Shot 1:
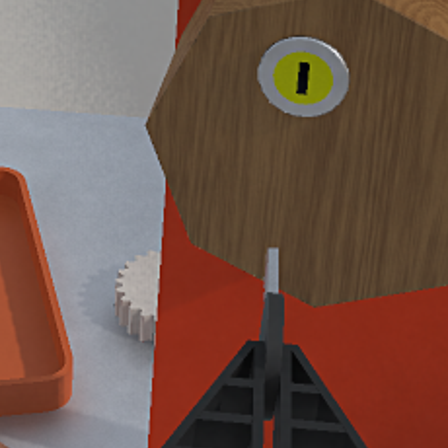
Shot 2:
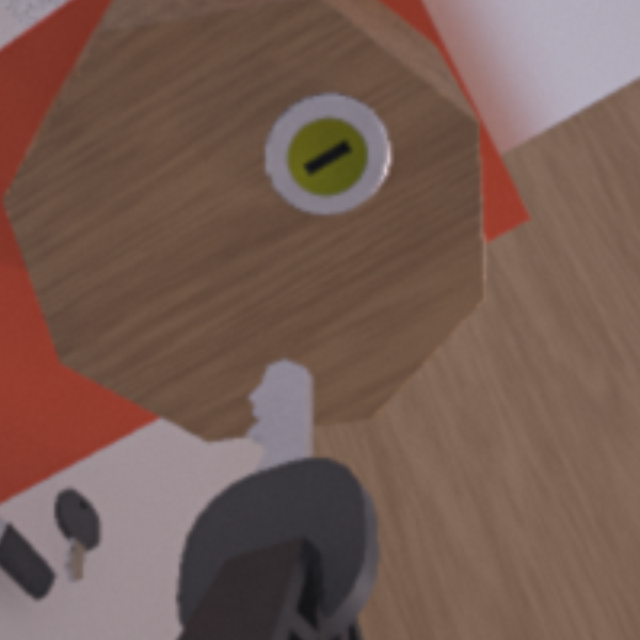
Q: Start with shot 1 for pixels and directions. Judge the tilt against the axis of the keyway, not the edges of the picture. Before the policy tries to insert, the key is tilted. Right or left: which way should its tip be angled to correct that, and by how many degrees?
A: Right, 10 degrees

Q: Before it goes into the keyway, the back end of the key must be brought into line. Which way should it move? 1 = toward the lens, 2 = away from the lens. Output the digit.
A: 1

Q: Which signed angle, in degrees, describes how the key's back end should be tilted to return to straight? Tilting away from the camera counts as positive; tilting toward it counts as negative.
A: -7°

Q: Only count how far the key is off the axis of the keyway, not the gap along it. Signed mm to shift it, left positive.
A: 4 mm

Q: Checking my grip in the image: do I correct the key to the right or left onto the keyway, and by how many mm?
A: Left, 4 mm

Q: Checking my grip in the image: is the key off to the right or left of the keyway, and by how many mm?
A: Right, 4 mm

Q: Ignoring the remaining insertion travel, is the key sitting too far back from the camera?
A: Yes.

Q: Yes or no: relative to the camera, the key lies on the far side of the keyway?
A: Yes

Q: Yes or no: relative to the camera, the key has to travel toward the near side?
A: Yes
